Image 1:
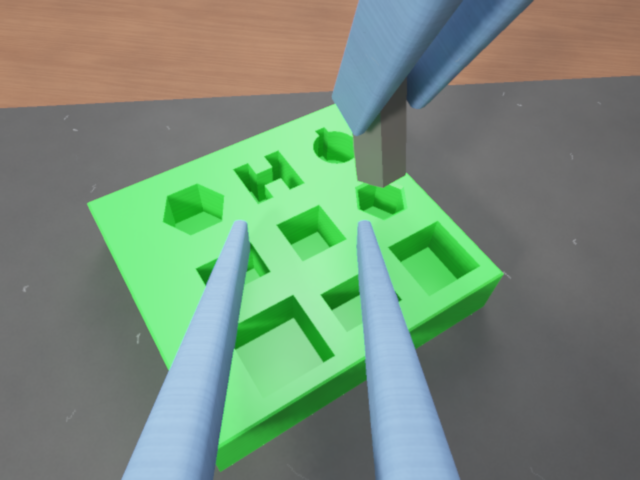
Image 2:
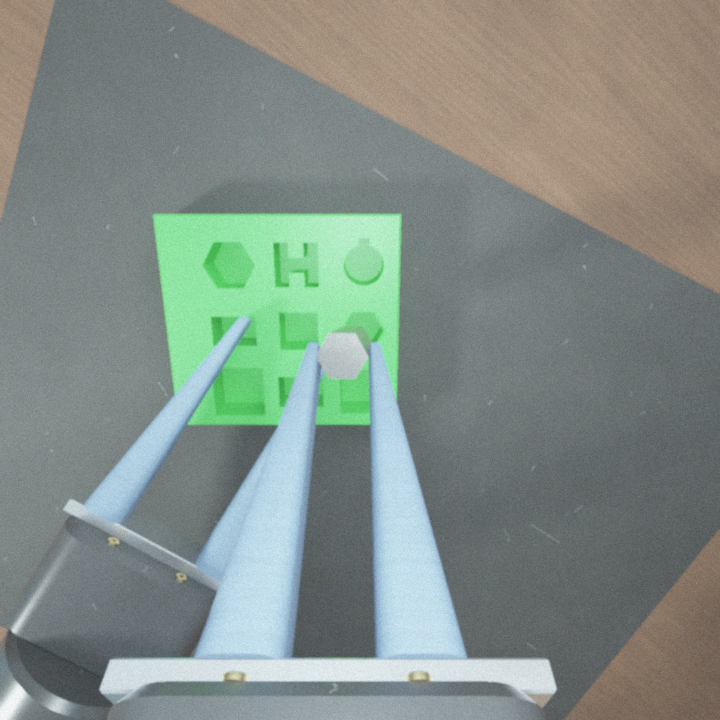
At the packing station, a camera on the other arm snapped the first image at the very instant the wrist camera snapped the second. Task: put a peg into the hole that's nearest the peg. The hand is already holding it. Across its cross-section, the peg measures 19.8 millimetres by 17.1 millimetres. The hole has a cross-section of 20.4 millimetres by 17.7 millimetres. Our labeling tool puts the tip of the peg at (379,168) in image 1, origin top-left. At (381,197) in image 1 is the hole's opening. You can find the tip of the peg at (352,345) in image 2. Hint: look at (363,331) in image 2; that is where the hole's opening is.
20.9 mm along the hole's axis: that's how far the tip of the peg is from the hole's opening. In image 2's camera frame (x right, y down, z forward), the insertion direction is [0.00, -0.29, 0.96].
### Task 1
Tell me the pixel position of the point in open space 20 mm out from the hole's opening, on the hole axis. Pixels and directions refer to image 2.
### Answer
(363,341)
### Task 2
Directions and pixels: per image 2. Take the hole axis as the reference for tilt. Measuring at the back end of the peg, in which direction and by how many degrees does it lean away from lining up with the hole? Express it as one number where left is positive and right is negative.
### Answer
+5°
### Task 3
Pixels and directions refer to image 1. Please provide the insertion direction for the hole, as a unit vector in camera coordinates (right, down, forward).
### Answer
[-0.04, 0.58, 0.82]
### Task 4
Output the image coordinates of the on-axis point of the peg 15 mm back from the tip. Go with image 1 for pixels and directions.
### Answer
(378,135)
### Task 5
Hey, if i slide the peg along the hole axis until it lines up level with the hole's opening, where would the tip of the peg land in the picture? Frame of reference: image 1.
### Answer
(372,205)
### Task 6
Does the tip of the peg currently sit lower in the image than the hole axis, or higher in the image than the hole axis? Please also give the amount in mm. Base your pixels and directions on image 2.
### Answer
1.7 mm lower
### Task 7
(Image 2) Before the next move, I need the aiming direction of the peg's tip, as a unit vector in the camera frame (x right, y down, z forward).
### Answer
[0.08, -0.13, 0.99]
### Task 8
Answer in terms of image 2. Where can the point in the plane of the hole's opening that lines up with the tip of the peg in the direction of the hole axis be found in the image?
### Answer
(353,334)
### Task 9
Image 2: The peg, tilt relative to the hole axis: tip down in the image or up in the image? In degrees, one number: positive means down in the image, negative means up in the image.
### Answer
9
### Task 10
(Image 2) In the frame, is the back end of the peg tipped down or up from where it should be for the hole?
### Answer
up
